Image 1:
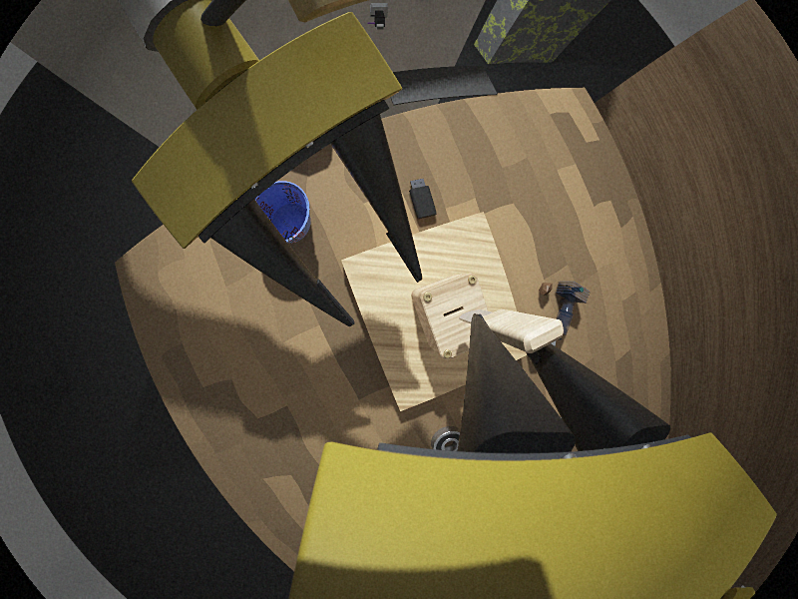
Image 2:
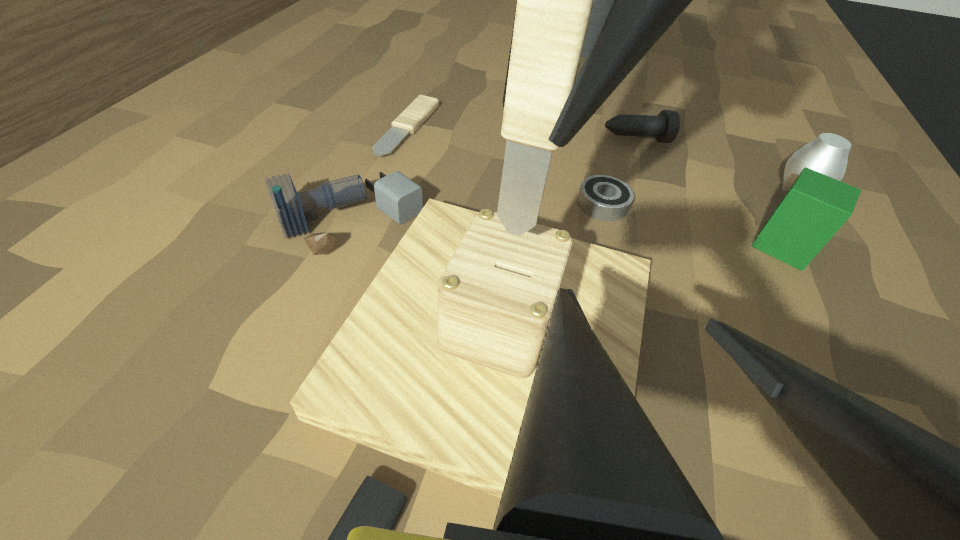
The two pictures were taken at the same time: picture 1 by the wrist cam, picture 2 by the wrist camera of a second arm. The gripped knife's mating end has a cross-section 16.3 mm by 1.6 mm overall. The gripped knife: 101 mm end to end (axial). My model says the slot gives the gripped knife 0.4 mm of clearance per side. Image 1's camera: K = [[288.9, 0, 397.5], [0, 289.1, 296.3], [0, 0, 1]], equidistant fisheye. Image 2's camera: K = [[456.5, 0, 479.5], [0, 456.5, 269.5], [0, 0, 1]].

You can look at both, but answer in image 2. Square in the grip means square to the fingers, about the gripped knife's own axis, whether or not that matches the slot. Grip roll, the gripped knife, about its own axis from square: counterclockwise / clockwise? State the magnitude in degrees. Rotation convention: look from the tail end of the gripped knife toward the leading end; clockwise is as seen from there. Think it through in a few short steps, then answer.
Across its leading end, its midline runs from [507, 231] to [520, 235]
Square in the fingers, that would run from [509, 230] to [518, 237]
So it's rolled about 32° counterclockwise
Answer: Counterclockwise, 32°
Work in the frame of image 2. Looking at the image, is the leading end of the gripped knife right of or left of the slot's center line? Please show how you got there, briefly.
Leading end at [513, 233], slot at [513, 269]
Gap along the axis ≈ 20.8 mm
Pushed straight in, it lands at [508, 267]
Its miss has a component of 5.9 px left
Scale that way ≈ 2.24 px/mm
Offset = 5.9 / 2.24 = 2.6 mm
Answer: Left
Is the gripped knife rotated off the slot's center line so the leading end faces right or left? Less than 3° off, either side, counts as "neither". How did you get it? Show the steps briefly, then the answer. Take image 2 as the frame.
Leading end at [513, 233]
50 mm back along its center line: [533, 124]
If it were straight, that would be at [532, 123]
The difference has a component of 0.7 px right
At about 3.0 px/mm, that's 0.7 / 3.0 = 0.2 mm
Its tail end leans asin(0.2 / 50) = 0° that way
Answer: neither
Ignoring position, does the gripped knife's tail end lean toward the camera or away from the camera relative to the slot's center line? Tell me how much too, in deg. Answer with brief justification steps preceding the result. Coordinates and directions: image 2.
If it were straight, the gripped knife would be seen about 48° from end-on
It's seen about 48° from end-on
Its tail end leans 48 - 48 = 0°
Answer: 0°
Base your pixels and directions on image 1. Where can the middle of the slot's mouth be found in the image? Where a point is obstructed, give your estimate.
[453, 311]
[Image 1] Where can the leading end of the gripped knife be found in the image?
[465, 313]
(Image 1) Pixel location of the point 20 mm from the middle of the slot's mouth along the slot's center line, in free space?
[461, 314]
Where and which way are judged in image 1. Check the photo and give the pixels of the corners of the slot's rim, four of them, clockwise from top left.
[443, 314], [462, 306], [463, 309], [444, 317]
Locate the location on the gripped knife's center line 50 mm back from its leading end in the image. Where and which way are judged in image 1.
[495, 322]
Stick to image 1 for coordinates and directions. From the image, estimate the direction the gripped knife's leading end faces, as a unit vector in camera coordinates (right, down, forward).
[-0.11, -0.04, 0.99]
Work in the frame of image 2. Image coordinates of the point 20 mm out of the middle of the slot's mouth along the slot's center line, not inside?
[519, 237]
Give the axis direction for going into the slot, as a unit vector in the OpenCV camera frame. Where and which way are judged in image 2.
[-0.07, 0.68, 0.73]
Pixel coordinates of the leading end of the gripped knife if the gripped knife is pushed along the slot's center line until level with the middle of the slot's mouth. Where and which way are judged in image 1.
[456, 310]
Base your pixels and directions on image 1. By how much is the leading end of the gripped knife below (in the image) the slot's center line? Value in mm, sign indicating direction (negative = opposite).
-1.4
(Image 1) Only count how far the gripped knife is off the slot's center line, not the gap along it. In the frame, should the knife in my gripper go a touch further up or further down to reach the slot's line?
down
